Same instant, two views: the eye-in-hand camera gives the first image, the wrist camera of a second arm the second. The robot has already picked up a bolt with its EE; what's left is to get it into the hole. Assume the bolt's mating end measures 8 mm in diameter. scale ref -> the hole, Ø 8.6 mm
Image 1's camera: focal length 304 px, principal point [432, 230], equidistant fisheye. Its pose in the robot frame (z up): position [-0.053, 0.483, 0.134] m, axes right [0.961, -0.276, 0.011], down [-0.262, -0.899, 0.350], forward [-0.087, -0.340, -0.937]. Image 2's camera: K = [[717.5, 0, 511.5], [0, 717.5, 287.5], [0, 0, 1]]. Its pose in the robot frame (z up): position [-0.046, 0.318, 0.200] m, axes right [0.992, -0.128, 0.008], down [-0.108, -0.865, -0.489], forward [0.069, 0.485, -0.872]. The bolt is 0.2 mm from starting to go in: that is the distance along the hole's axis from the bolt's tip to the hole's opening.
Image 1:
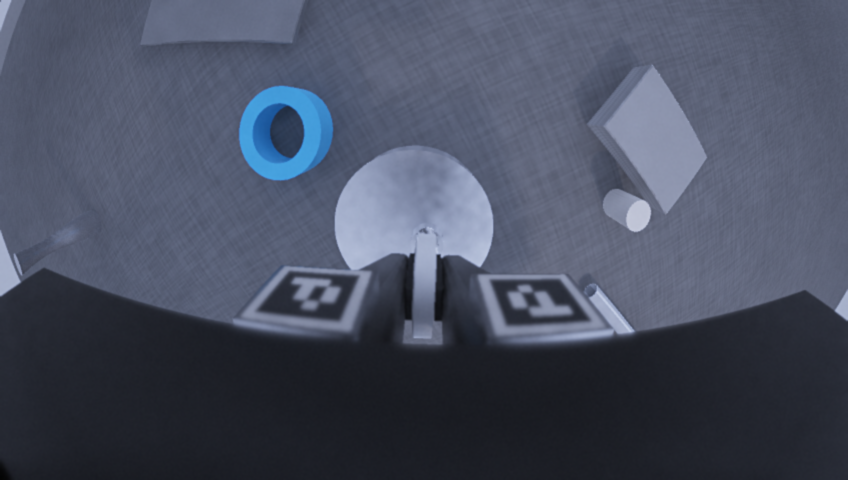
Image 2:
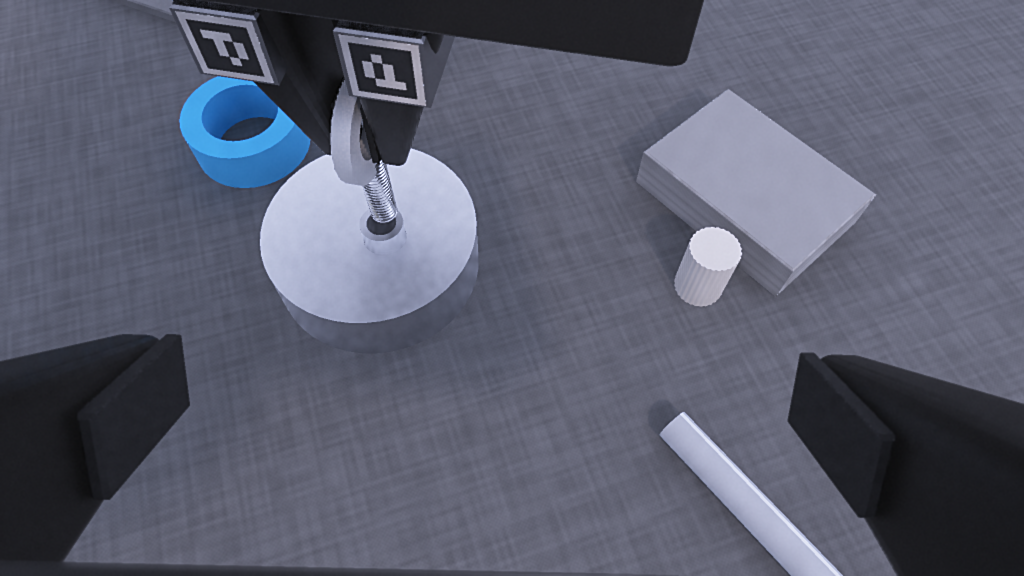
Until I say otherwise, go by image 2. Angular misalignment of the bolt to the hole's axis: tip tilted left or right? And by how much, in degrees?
Right, 1°
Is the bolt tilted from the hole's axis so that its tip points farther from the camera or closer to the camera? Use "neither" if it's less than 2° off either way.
neither
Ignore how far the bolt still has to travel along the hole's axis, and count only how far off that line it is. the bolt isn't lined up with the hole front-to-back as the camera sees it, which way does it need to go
forward, toward the camera
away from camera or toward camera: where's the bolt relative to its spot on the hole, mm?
away from camera, 3.2 mm
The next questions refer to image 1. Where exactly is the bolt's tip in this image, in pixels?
[426, 236]
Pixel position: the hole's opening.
[426, 245]
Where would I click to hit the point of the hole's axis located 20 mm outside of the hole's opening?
[426, 270]
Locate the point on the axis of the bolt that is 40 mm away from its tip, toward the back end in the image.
[423, 294]
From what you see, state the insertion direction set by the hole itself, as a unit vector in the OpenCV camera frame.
[-0.01, -0.35, 0.94]
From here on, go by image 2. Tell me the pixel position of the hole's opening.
[381, 222]
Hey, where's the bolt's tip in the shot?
[384, 212]
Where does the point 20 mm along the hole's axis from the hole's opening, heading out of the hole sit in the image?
[369, 179]
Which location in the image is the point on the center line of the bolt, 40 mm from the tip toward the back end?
[358, 115]
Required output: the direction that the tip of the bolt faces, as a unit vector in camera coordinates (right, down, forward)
[0.00, 0.49, 0.87]
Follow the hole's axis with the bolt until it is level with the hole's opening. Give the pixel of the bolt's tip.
[384, 212]
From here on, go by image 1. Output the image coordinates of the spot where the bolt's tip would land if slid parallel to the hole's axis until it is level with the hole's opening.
[426, 236]
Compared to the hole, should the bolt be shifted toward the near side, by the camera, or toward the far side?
Toward the far side, 3.6 mm.
